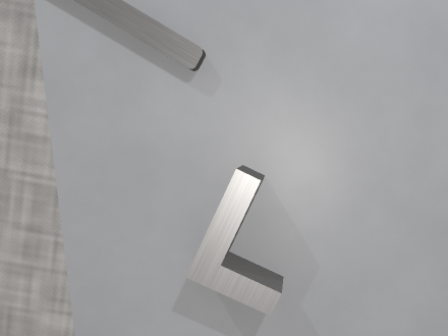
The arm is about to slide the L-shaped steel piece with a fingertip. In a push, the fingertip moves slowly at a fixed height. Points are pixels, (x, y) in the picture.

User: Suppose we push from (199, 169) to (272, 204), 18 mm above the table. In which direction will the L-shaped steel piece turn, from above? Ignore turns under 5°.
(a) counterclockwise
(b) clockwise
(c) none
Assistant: b
